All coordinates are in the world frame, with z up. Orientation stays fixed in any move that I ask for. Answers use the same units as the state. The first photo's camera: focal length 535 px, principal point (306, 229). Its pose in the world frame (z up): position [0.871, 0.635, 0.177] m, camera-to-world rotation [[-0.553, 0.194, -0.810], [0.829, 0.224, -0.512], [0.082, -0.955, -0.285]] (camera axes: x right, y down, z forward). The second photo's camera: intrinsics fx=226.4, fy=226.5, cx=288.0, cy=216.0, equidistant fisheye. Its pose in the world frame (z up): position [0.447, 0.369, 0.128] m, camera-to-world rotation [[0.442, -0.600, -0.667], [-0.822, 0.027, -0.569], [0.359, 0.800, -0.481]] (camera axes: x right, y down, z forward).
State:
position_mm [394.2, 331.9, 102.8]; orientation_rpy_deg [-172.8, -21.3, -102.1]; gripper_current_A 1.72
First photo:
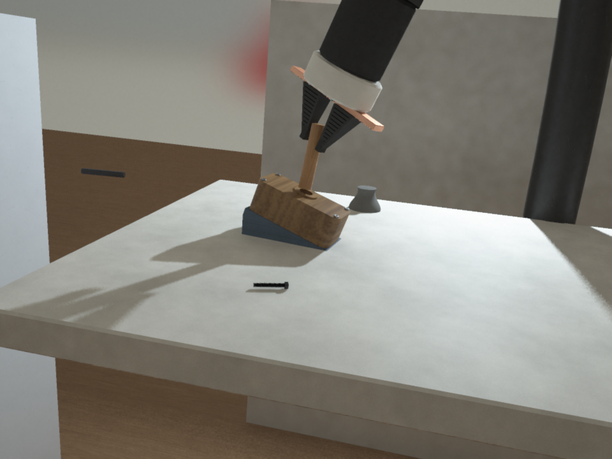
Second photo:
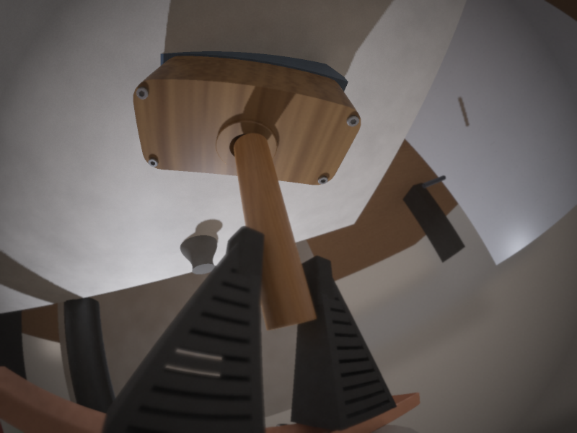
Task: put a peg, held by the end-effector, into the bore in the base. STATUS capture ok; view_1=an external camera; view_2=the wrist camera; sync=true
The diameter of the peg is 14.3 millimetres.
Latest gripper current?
1.72 A
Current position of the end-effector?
[394.2, 331.9, 102.8]
